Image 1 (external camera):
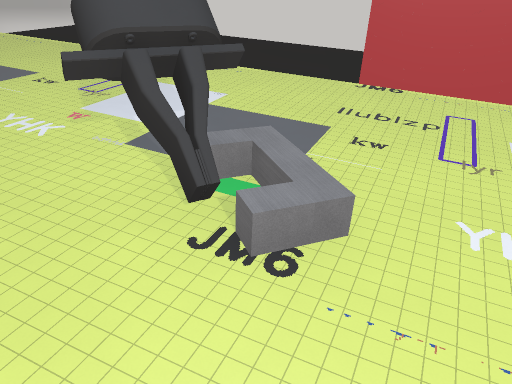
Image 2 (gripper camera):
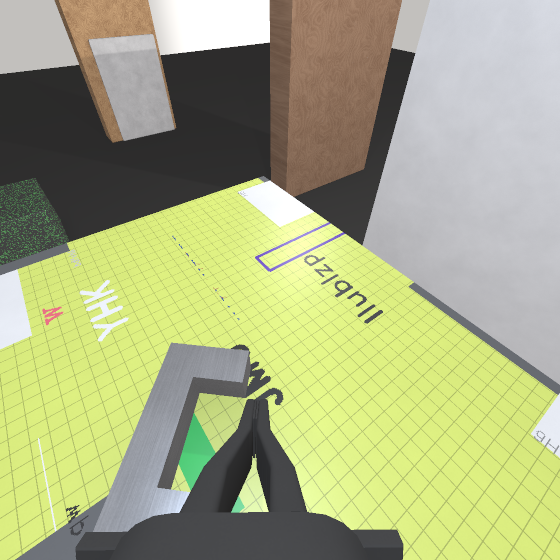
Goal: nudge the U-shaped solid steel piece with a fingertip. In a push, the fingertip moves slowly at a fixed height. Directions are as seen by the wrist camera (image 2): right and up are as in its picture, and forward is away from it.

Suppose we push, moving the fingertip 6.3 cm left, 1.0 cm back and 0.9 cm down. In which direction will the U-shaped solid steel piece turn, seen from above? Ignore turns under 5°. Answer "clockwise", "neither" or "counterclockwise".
neither

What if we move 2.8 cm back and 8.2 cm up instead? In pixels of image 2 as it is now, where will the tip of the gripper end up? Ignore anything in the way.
[253, 277]

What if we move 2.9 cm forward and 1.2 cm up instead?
[260, 381]

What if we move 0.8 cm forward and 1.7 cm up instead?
[257, 384]

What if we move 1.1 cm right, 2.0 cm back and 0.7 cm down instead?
[274, 447]
